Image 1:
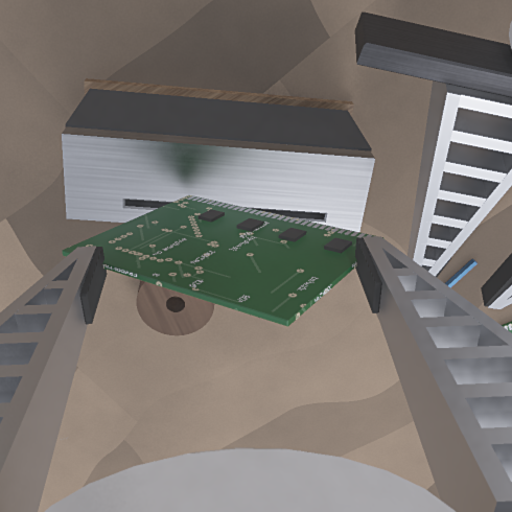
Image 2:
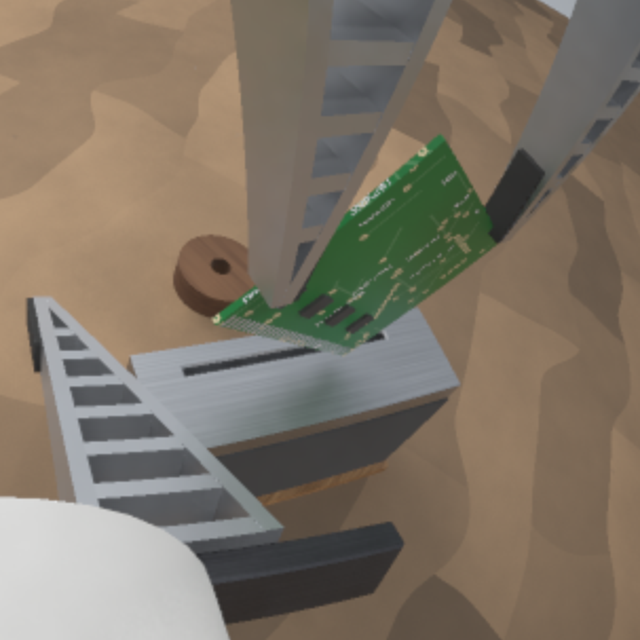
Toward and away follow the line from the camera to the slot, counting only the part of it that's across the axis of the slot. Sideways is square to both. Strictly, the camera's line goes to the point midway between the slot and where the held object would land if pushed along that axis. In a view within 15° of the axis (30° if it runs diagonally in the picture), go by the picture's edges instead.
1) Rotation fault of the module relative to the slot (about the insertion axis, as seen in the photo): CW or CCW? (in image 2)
CCW

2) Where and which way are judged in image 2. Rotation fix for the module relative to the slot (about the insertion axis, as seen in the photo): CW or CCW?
CW

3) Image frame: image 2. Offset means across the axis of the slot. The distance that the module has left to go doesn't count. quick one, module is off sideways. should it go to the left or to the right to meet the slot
to the right

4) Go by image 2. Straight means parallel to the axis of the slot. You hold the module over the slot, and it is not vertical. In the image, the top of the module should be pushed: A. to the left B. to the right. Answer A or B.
A

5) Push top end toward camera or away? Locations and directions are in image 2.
toward

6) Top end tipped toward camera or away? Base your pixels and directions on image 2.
away

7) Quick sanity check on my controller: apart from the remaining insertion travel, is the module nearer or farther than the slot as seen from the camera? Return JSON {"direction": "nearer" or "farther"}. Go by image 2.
{"direction": "nearer"}
